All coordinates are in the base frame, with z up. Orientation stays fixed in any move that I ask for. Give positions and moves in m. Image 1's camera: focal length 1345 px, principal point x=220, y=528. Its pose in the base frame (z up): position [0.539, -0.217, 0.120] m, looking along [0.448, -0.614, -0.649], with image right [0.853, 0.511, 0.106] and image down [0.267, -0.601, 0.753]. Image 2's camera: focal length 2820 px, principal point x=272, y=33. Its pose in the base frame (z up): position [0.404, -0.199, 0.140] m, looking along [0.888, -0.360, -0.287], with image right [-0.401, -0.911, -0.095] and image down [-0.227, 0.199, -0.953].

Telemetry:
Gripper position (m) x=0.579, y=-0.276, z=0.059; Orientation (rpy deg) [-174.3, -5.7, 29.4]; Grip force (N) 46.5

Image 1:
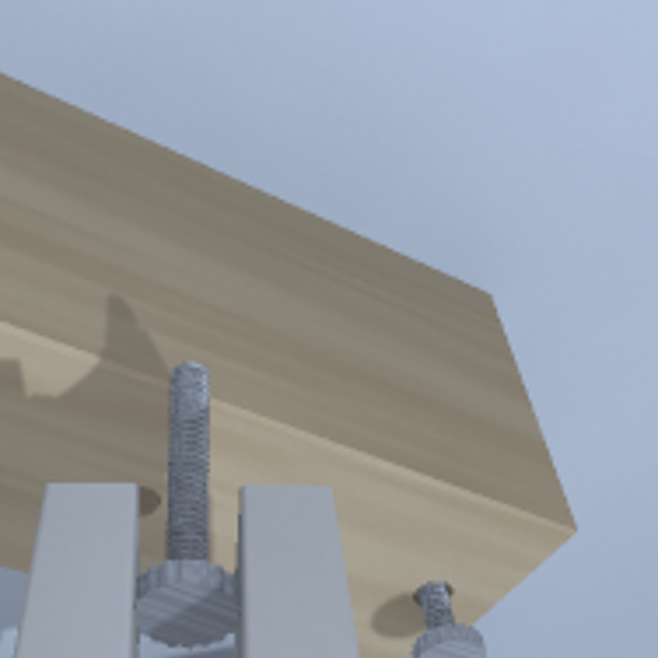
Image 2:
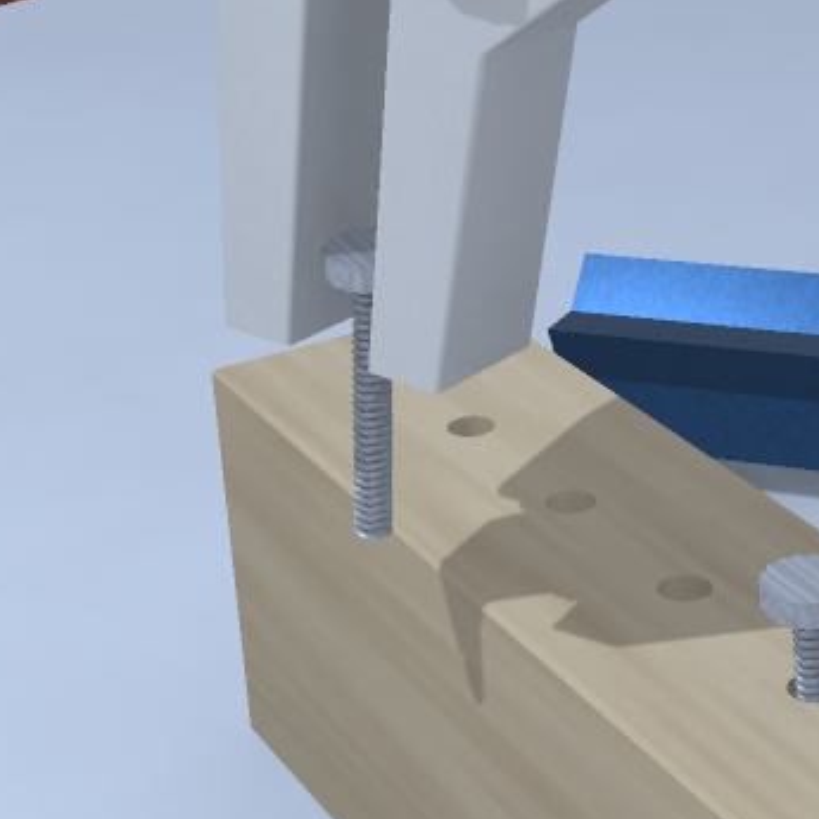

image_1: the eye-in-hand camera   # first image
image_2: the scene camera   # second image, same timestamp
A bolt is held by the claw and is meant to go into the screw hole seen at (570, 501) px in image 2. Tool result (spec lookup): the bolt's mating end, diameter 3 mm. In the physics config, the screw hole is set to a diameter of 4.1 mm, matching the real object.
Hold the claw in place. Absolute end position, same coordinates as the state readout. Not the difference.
x=0.579, y=-0.276, z=0.059

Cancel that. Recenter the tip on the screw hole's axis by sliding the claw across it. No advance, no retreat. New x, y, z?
x=0.586, y=-0.296, z=0.059
